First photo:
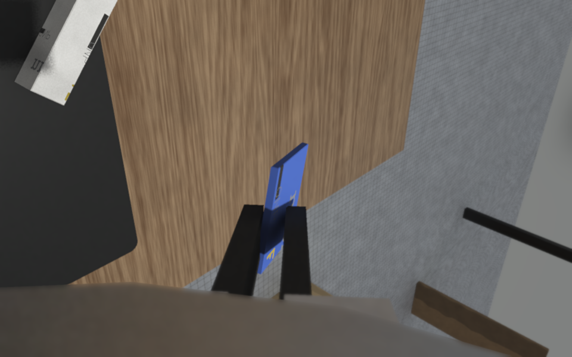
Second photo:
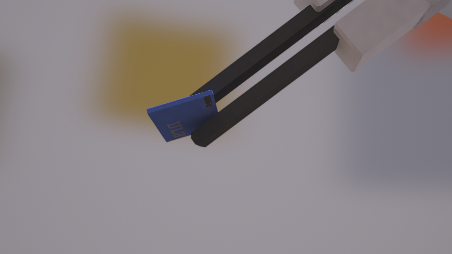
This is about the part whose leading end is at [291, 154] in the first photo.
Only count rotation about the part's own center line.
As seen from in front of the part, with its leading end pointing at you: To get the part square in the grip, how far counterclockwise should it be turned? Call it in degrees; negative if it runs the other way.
19
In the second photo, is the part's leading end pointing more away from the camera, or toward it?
toward
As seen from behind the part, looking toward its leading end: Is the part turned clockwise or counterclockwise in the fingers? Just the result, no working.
counterclockwise
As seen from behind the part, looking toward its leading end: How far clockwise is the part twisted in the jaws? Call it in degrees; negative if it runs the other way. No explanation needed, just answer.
-19
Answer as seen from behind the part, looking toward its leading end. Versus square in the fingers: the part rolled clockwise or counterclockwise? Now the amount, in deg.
counterclockwise, 19 degrees
